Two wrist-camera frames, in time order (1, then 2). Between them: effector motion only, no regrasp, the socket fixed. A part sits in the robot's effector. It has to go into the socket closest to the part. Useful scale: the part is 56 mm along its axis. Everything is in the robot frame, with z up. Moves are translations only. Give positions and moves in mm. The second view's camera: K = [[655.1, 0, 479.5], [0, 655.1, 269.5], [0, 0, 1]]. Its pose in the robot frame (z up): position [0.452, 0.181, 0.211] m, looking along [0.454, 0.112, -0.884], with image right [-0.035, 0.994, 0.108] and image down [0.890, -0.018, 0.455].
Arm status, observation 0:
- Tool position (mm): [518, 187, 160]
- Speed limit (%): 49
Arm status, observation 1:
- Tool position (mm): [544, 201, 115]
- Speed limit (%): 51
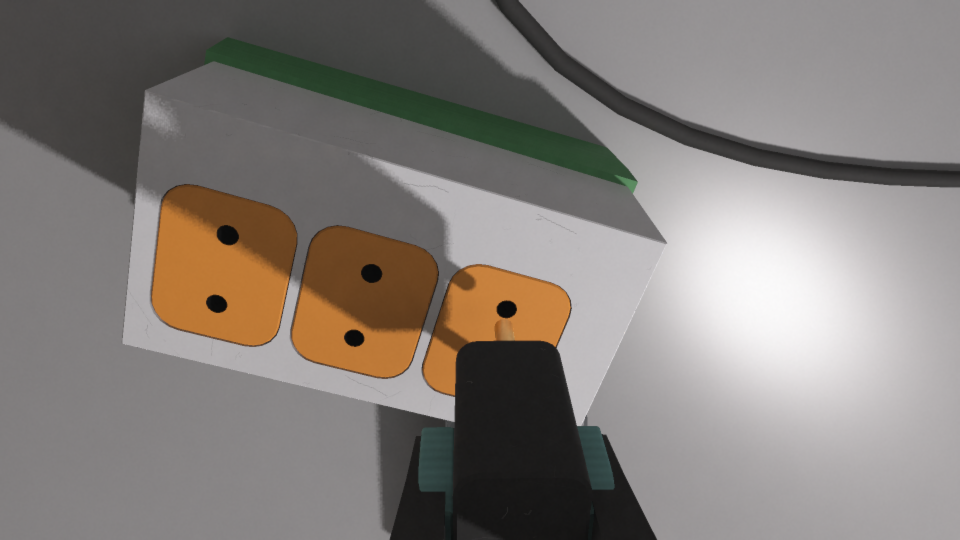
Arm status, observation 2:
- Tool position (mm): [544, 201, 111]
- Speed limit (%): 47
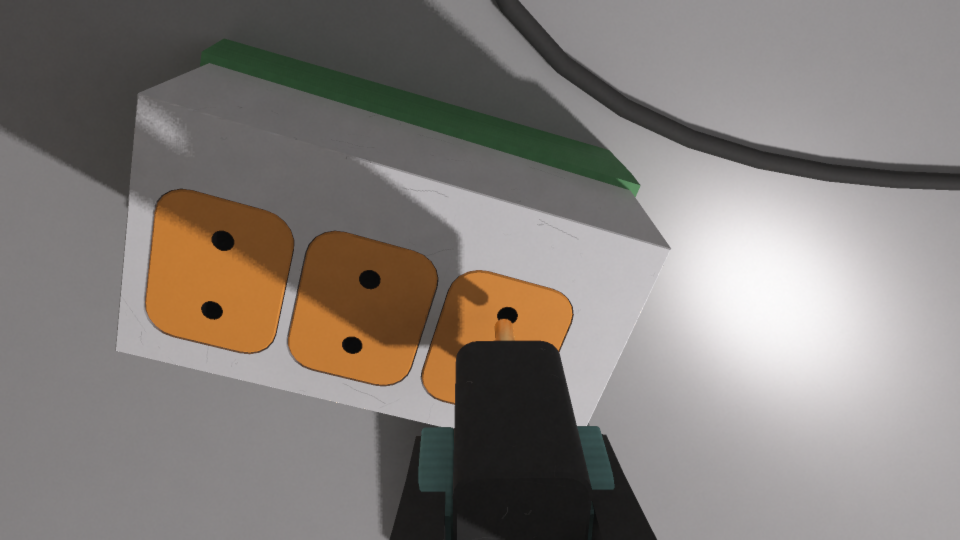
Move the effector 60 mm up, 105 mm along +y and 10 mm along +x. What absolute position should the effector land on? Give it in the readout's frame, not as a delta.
[554, 306, 171]
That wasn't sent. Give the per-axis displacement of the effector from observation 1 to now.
[0, 0, -4]
